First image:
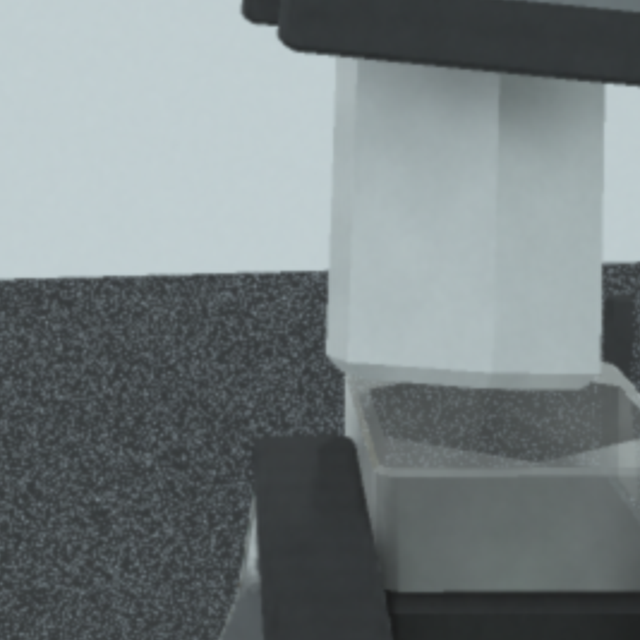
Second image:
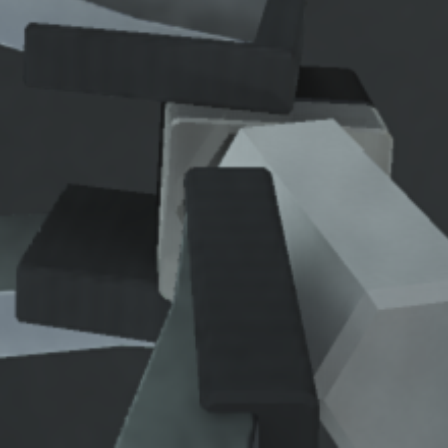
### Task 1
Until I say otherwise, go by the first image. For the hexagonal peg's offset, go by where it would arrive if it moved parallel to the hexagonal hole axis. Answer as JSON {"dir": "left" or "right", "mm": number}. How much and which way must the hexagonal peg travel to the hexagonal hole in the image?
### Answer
{"dir": "right", "mm": 3}
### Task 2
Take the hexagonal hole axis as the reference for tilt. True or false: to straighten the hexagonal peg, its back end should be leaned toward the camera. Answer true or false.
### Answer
true
